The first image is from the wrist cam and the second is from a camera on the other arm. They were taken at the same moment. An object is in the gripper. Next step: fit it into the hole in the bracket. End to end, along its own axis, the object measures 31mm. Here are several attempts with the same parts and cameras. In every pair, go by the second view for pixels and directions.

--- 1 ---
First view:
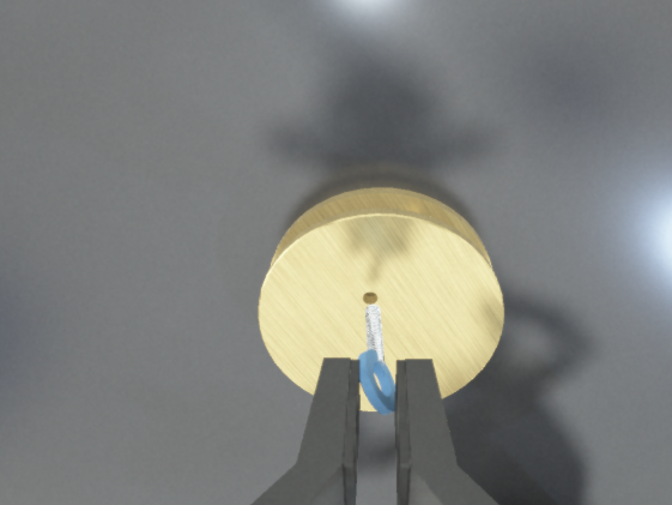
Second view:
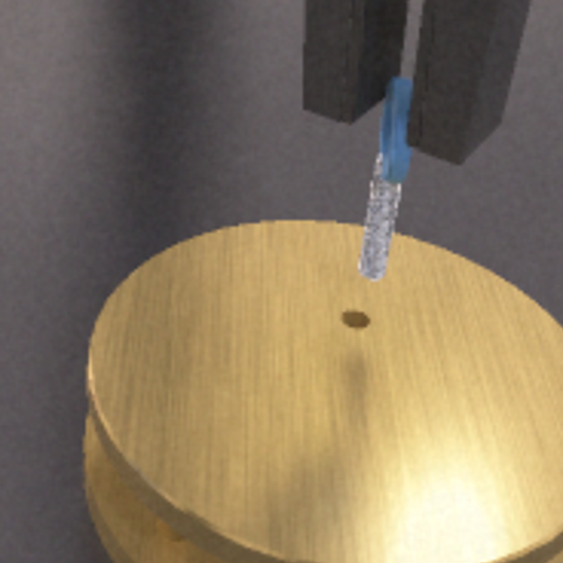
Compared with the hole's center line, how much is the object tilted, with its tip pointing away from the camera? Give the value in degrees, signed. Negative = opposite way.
4.9
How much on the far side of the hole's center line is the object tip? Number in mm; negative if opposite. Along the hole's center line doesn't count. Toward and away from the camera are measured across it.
1.2
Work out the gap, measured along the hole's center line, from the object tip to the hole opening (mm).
7.5 mm

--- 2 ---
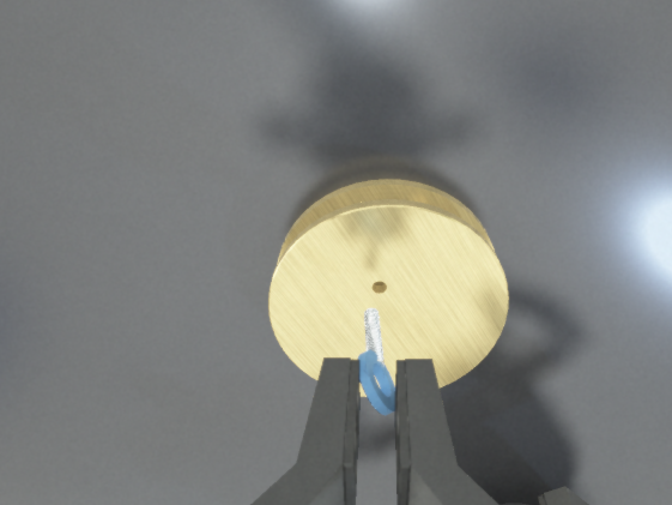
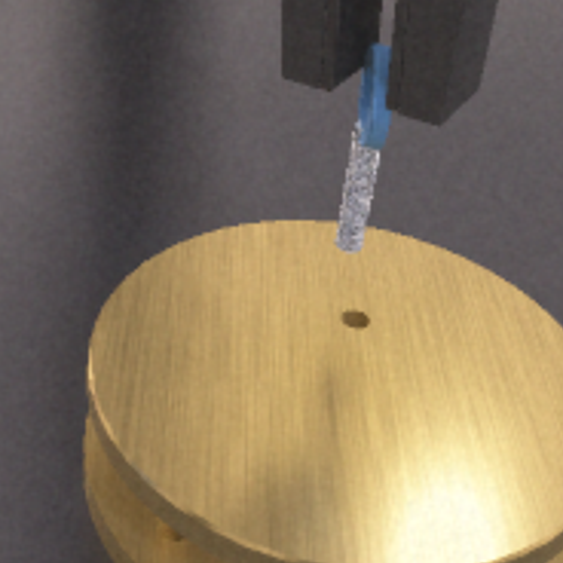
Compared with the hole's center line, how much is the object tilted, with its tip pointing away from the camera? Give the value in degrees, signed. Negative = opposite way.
1.2
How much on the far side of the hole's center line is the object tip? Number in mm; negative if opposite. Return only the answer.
0.7
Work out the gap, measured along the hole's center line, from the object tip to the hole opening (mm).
11.4 mm
